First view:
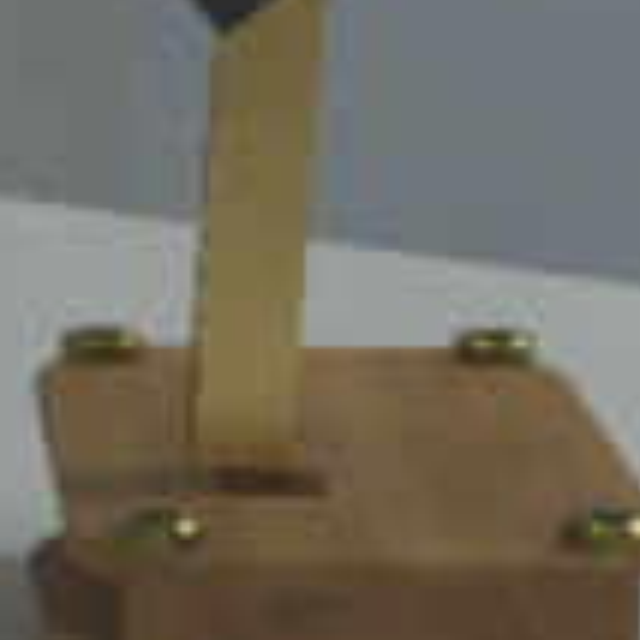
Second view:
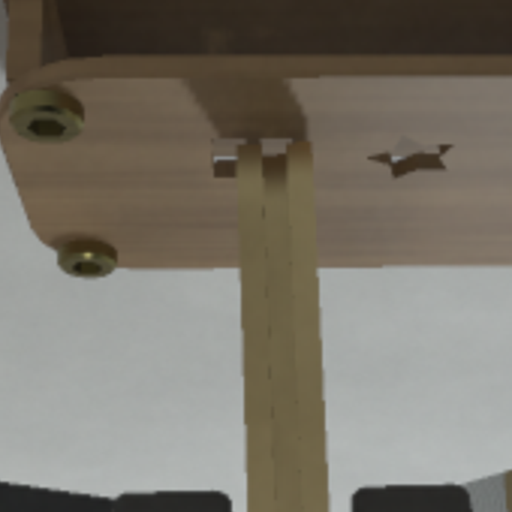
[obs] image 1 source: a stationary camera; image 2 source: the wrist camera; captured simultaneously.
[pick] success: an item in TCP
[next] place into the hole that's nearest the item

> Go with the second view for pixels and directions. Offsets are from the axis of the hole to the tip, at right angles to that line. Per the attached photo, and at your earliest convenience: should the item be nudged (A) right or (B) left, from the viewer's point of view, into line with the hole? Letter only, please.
B
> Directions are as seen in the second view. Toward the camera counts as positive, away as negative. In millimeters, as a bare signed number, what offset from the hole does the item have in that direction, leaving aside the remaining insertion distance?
2.4
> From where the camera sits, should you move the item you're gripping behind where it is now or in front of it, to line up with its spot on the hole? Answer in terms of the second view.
Behind
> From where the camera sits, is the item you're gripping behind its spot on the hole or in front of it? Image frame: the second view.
In front
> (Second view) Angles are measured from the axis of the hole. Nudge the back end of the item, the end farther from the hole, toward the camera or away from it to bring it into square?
Toward the camera
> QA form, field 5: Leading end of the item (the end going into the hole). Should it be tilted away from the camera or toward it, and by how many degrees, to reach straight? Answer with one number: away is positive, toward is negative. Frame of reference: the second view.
2°
